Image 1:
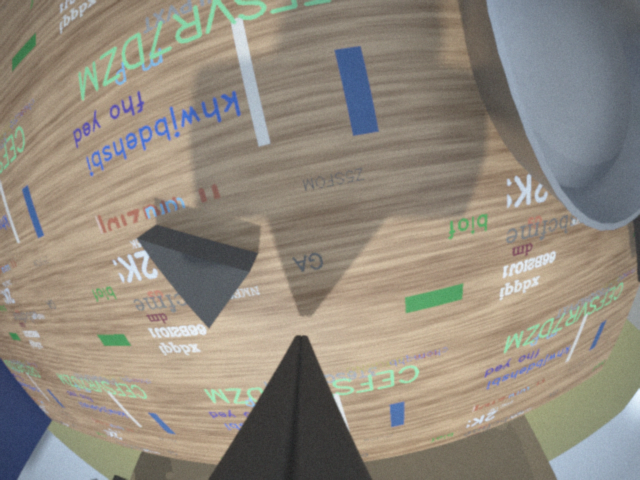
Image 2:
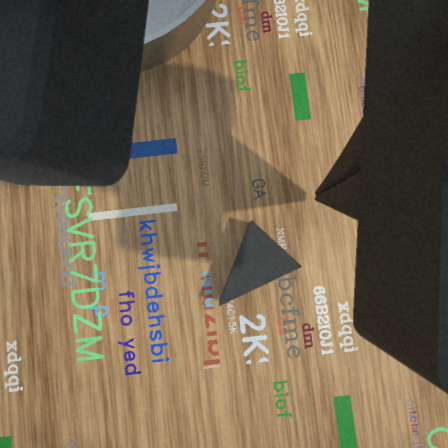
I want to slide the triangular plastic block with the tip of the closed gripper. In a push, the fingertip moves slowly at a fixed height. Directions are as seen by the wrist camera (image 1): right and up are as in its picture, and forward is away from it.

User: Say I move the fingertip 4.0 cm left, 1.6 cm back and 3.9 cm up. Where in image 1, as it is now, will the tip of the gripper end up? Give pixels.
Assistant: (210, 264)

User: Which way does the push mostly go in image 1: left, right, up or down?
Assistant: left

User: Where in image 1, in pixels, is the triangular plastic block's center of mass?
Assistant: (202, 272)

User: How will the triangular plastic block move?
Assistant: It slides, and turns counterclockwise by about 30° (seen from above).

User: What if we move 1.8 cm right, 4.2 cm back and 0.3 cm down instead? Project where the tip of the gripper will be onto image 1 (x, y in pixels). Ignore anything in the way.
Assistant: (344, 384)
